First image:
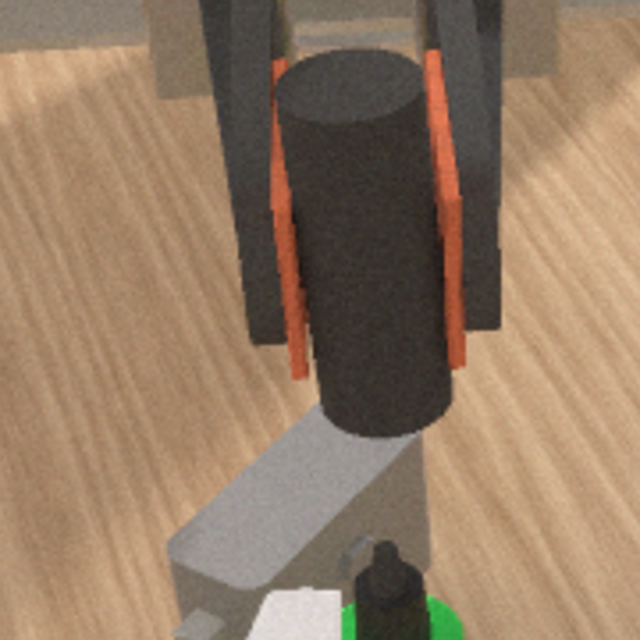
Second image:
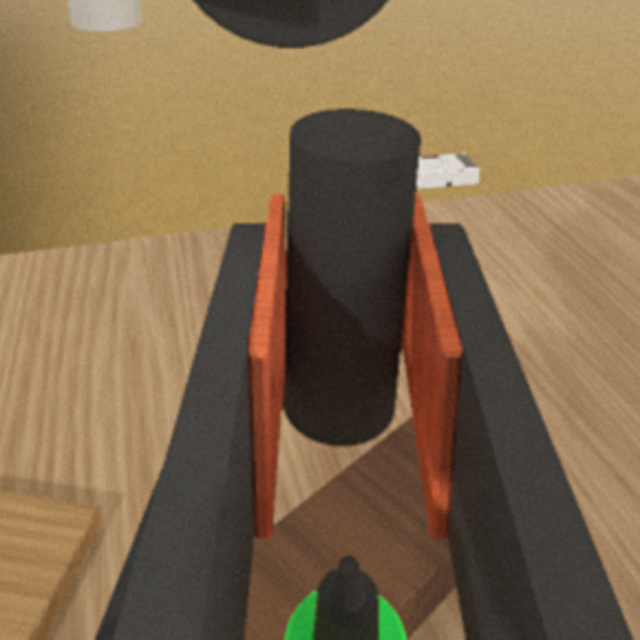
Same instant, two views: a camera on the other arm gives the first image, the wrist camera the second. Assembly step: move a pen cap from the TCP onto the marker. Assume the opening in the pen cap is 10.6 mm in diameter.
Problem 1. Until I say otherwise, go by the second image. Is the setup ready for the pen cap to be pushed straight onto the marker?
No. Shift the pen cap 2 mm right and 3 mm toward the camera. Then guide it straight on.
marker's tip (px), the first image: [385, 548]
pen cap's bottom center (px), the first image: [387, 398]
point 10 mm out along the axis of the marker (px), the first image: [378, 480]
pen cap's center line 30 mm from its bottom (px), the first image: [356, 140]
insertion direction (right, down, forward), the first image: [0.03, 0.72, 0.70]
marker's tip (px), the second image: [349, 565]
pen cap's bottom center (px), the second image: [338, 403]
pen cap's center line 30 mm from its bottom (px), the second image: [352, 181]
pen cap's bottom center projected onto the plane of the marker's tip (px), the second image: [334, 545]
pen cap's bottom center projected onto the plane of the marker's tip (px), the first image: [403, 564]
